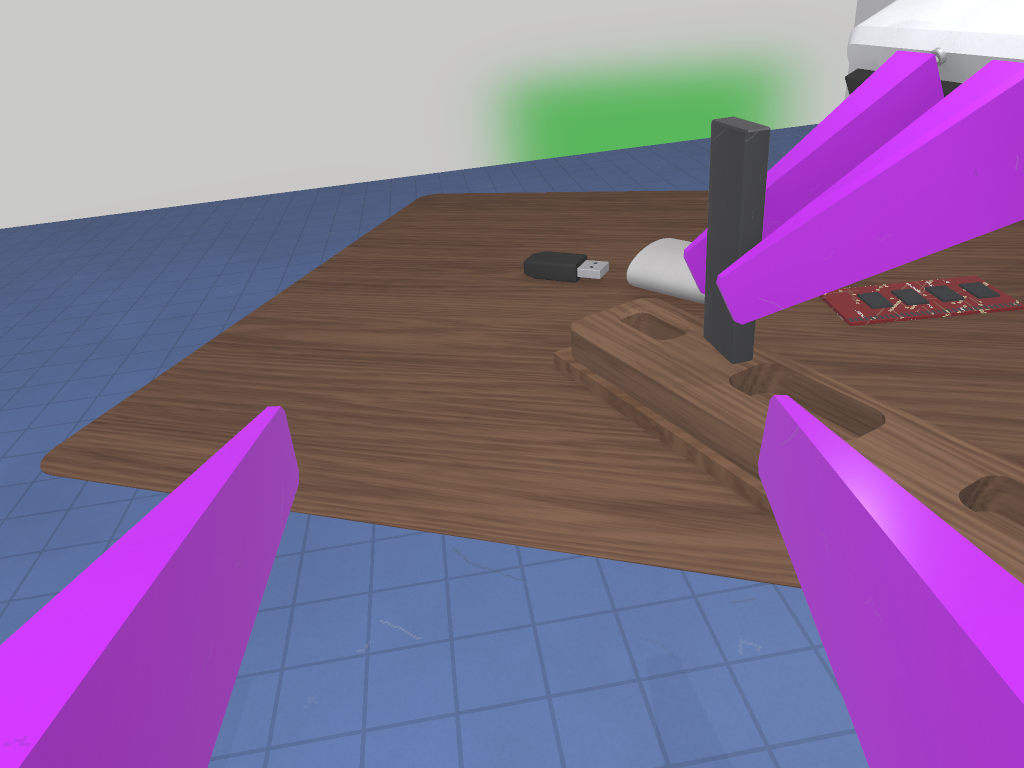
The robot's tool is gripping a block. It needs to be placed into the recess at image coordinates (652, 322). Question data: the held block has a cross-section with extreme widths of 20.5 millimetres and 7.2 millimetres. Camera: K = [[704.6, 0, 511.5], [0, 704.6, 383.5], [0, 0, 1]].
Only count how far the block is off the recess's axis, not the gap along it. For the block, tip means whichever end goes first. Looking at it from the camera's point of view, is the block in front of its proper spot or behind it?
front

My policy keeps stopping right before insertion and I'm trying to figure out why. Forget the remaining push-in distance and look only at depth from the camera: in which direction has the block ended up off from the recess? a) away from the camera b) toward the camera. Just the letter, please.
b

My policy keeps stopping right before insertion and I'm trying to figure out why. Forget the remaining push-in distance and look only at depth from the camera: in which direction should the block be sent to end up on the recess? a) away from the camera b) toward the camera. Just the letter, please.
a

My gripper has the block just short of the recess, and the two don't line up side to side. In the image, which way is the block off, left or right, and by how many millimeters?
Right, 24.3 mm

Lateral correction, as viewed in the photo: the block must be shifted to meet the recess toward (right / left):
Left

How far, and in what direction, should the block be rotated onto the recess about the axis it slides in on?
18.0 degrees counterclockwise
